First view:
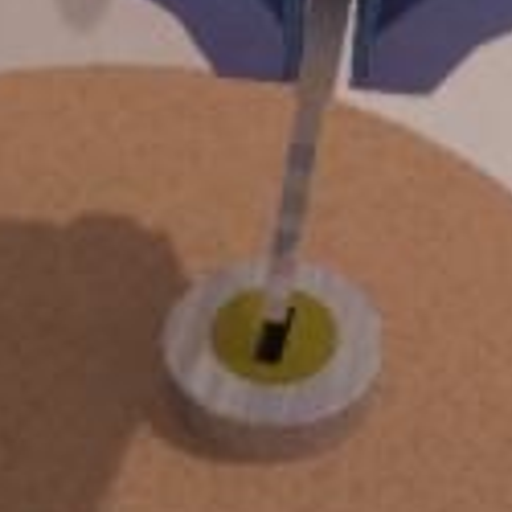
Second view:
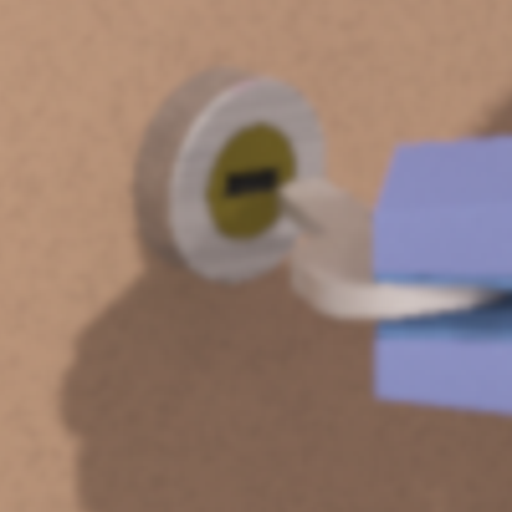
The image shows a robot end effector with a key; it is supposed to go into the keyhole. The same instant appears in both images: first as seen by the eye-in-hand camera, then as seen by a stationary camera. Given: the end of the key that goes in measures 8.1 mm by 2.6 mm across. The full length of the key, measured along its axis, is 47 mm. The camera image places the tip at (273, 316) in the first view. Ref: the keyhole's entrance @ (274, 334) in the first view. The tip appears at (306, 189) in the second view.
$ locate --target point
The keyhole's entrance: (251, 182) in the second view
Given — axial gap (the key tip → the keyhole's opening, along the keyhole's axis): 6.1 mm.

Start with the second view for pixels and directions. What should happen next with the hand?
Swing the key's tail end 7.6° up in the image and 26.2° away from the camera, pivoting on its tip. Twist it 7.6° clockwise, as seen from its tail end. Shift the key 1 mm down in the image and 3 mm towards the camera. Then push it straight in.
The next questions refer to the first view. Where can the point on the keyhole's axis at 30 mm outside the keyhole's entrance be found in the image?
(286, 124)
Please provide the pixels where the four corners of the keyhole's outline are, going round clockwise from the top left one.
(269, 303), (295, 308), (279, 366), (252, 361)
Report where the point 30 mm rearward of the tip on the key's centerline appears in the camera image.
(322, 36)
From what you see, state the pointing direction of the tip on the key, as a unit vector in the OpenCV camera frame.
[-0.19, 0.95, 0.24]
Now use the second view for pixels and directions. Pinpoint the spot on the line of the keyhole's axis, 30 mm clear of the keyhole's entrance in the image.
(438, 246)
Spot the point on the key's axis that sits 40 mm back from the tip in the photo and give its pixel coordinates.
(414, 278)
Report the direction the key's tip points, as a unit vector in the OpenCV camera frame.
[-0.31, -0.23, 0.92]
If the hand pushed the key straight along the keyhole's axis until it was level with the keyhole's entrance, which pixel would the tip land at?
(269, 177)
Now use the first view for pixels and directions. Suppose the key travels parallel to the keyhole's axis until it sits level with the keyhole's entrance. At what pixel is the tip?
(271, 353)
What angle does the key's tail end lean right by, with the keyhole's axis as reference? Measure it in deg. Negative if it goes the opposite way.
6.3
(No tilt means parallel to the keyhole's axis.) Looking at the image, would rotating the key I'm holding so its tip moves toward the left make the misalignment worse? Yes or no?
Yes
